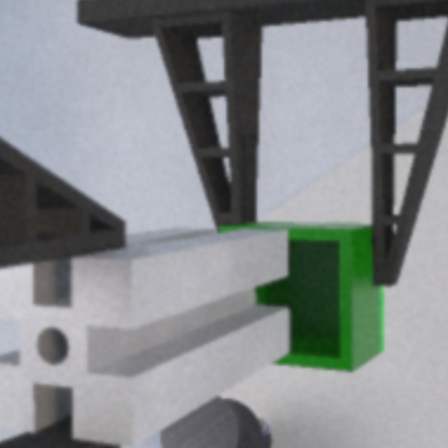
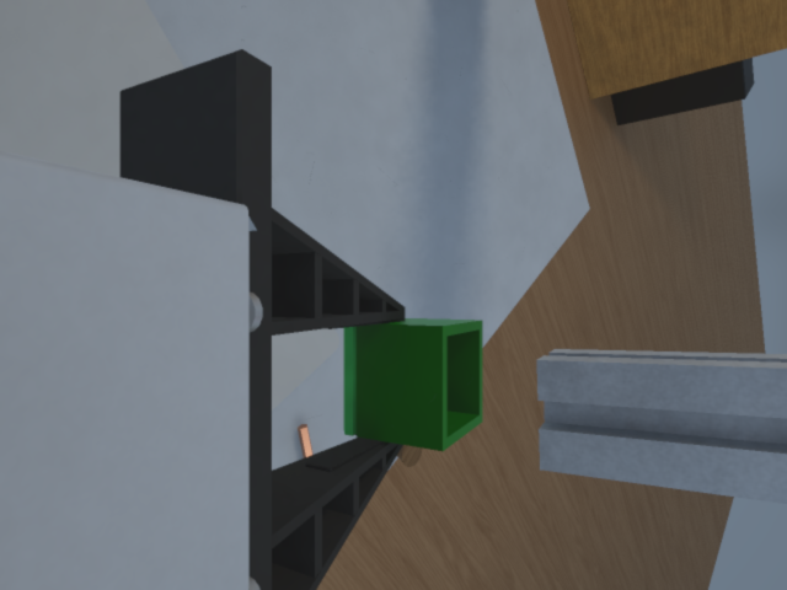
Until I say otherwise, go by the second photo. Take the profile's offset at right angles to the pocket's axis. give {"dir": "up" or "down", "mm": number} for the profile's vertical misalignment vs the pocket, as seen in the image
{"dir": "down", "mm": 3}
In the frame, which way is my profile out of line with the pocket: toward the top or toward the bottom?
bottom
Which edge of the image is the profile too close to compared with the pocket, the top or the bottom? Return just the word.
bottom
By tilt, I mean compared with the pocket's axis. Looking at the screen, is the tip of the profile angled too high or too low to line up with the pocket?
Too low
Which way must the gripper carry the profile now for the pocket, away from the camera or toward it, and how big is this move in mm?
Away from the camera, 3 mm.
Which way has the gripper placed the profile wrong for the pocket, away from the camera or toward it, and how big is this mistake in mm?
Toward the camera, 3 mm.
